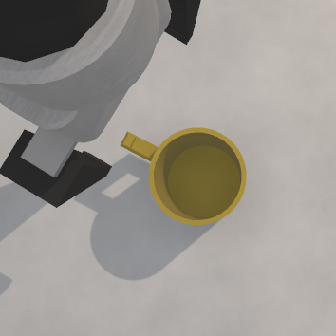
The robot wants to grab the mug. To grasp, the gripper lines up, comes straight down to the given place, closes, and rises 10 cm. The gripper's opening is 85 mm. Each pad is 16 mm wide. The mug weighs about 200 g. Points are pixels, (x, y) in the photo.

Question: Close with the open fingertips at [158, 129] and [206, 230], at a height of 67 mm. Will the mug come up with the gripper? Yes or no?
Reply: Yes
